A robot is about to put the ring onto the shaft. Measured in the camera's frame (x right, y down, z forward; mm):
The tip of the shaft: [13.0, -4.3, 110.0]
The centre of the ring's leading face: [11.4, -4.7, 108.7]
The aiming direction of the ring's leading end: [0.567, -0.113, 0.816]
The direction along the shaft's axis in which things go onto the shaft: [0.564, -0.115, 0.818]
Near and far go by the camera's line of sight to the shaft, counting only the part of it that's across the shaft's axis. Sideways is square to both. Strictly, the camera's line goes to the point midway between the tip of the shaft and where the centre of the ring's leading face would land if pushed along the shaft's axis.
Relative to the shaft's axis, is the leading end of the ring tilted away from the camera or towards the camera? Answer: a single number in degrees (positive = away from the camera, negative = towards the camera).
0
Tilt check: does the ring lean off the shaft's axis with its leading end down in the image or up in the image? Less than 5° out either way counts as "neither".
neither
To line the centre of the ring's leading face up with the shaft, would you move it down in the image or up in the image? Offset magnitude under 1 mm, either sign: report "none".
none
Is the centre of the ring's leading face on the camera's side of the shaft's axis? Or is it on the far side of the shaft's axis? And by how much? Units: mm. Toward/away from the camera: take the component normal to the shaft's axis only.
0.5 mm to the far side
